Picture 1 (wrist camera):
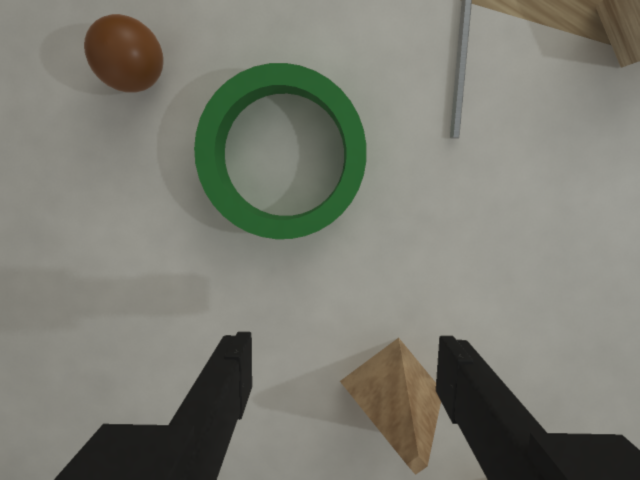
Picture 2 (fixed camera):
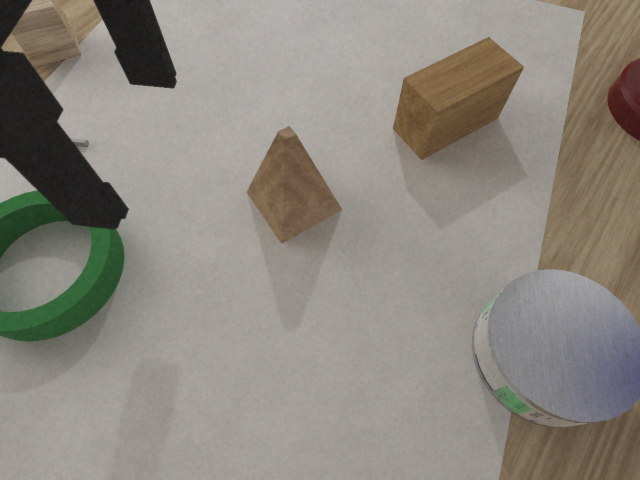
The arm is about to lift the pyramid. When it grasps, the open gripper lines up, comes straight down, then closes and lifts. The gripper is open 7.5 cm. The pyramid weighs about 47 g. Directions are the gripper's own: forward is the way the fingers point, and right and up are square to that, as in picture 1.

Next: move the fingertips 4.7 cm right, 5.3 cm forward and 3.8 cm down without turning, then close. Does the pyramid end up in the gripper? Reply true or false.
false

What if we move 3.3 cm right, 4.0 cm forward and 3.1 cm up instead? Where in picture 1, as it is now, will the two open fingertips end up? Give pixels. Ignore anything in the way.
(332, 264) and (484, 267)

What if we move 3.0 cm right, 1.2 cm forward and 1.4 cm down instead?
(324, 379) and (494, 382)

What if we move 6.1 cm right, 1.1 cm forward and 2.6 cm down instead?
(394, 405) and (563, 408)

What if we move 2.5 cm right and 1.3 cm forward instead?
(314, 347) and (485, 350)

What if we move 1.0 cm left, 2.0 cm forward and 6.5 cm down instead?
(240, 464) and (394, 467)

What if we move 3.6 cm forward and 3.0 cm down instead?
(265, 381) and (412, 384)

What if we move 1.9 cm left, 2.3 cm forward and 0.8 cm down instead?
(220, 352) and (381, 356)

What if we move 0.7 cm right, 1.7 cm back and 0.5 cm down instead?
(263, 395) and (468, 399)
